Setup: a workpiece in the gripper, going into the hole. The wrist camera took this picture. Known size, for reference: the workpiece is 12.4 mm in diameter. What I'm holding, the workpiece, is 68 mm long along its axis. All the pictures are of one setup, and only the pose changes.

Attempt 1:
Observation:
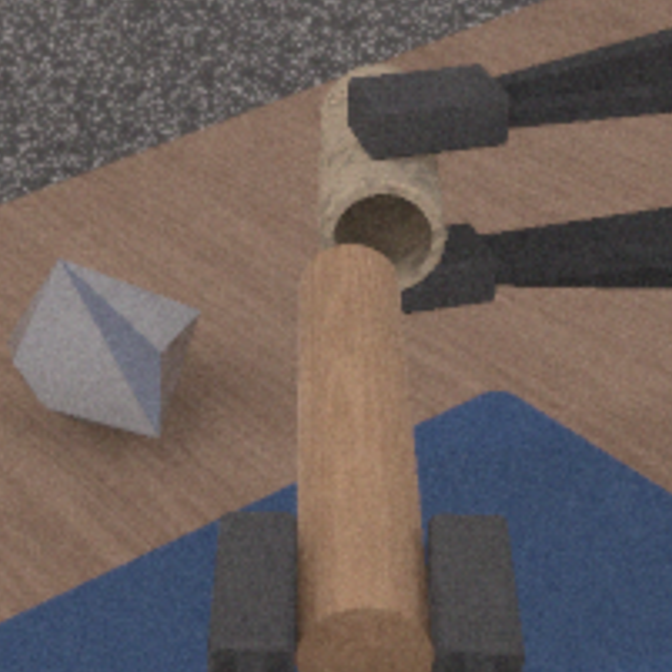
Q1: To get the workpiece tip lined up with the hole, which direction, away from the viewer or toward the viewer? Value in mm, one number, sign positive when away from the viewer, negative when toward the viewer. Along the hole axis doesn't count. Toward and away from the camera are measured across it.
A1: 3.6

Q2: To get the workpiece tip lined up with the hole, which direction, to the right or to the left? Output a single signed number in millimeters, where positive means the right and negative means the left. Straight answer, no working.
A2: 4.5

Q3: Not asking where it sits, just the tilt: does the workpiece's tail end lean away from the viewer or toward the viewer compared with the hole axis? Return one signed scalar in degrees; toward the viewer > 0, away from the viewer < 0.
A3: 0

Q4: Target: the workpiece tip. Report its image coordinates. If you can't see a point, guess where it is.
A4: (349, 289)

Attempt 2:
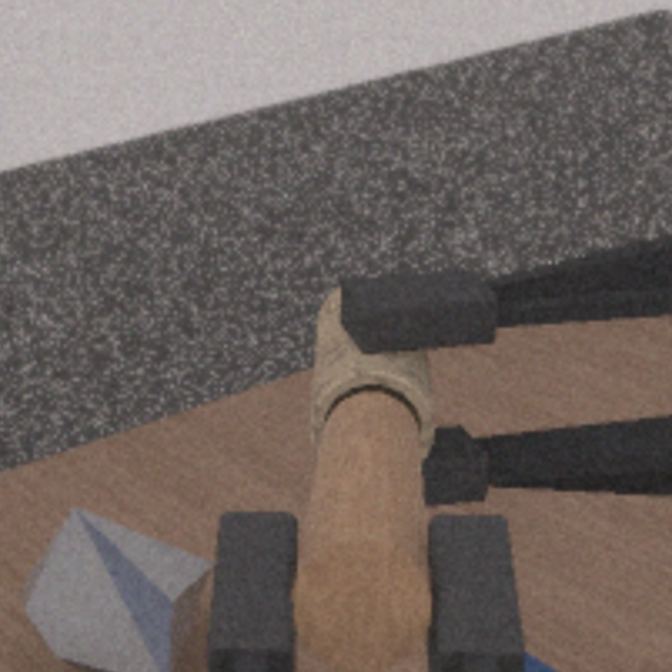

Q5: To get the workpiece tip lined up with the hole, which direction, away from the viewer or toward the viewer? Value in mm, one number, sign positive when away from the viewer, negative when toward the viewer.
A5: 3.5

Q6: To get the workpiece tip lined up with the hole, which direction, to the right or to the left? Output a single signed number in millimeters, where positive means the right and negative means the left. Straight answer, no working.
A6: 0.2

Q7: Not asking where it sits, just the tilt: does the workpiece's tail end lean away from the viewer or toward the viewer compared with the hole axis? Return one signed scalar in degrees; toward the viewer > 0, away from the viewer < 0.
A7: 12

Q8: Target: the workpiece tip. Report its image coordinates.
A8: (370, 439)

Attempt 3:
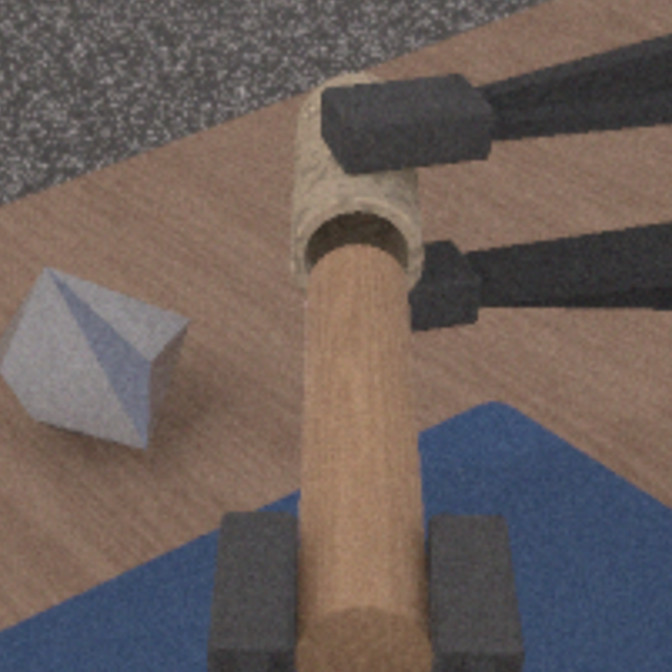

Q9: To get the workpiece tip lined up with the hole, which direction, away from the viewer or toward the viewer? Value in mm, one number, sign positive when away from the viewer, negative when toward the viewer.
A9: -0.4

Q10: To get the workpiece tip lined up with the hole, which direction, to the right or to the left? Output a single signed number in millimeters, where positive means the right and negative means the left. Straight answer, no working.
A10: 0.0

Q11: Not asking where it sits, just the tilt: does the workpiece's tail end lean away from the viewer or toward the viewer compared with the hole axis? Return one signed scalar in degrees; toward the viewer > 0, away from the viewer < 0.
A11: 0

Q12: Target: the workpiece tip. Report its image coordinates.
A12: (357, 289)

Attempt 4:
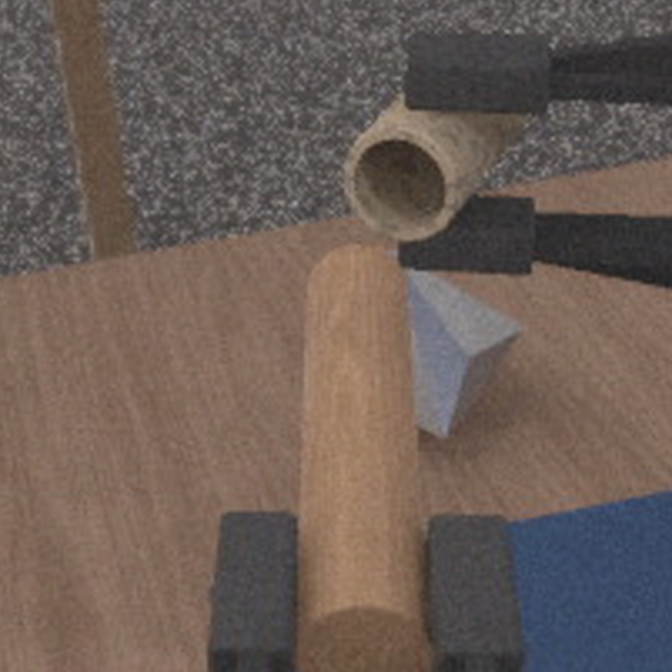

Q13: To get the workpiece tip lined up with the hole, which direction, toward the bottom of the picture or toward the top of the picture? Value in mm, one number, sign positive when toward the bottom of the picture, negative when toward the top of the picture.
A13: -0.9

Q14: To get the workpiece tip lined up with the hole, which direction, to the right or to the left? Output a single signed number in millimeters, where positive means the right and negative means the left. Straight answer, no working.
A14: -4.8

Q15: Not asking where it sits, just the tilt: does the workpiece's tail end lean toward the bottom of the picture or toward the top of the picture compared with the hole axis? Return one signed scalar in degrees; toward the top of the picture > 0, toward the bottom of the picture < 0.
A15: -2

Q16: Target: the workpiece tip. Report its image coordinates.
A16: (357, 289)

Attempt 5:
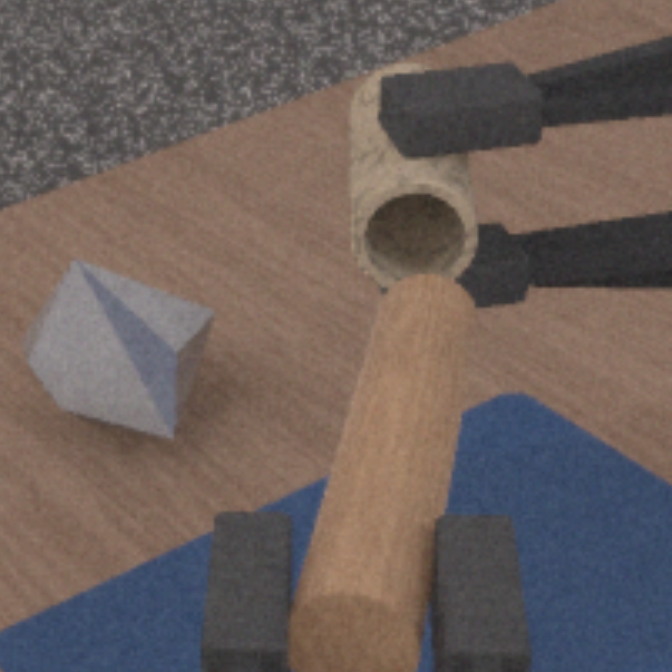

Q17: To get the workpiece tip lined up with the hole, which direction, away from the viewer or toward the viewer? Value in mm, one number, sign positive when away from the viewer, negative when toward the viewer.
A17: -1.6

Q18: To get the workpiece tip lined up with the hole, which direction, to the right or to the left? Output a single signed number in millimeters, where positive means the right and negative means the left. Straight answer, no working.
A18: -0.8

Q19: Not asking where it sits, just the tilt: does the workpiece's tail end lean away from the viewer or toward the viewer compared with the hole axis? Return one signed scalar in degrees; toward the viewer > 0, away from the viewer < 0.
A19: 5

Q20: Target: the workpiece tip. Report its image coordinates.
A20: (427, 319)
